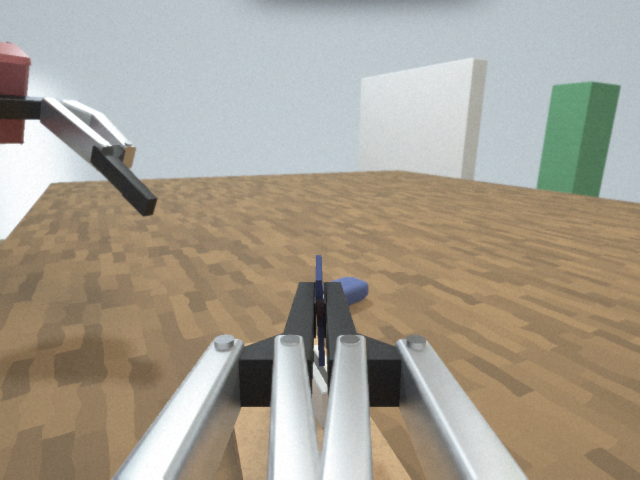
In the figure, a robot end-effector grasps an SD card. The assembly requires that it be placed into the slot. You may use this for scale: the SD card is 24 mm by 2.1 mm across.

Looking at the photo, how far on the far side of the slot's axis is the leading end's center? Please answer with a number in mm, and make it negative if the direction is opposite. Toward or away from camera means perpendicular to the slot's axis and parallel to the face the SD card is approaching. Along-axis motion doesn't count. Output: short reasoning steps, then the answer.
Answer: Leading end at (321, 347), slot at (320, 366)
Gap along the axis ≈ 8.5 mm
Pushed straight in, it lands at (321, 367)
Its miss has a component of 1.3 px closer to the camera
Scale that way ≈ 1.51 px/mm
Offset = 1.3 / 1.51 = 0.9 mm
Answer: -0.9
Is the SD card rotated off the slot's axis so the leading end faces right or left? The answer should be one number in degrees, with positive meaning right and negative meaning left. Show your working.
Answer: Leading end at (321, 347)
30 mm back along its center line: (318, 271)
If it were straight, that would be at (323, 270)
The difference has a component of 4.4 px left
At about 2.87 px/mm, that's 4.4 / 2.87 = 1.5 mm
Its back end leans asin(1.5 / 30) = 3° that way, so its leading end points right
Answer: 3
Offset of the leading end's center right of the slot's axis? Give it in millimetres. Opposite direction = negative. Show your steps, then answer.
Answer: Leading end at (321, 347), slot at (320, 366)
Gap along the axis ≈ 8.5 mm
Pushed straight in, it lands at (321, 367)
Its miss has a component of 1.0 px right
Scale that way ≈ 2.66 px/mm
Offset = 1.0 / 2.66 = 0.4 mm
Answer: 0.4
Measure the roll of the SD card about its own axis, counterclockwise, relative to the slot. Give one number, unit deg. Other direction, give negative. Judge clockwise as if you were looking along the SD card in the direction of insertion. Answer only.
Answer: -18
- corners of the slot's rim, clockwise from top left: (307, 350), (313, 349), (335, 384), (328, 385)
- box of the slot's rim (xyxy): [307, 349, 335, 385]
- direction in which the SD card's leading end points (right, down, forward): [0.03, 0.95, 0.30]
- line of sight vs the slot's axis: 57°
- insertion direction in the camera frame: [-0.02, 0.97, 0.26]
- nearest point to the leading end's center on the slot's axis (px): (320, 345)
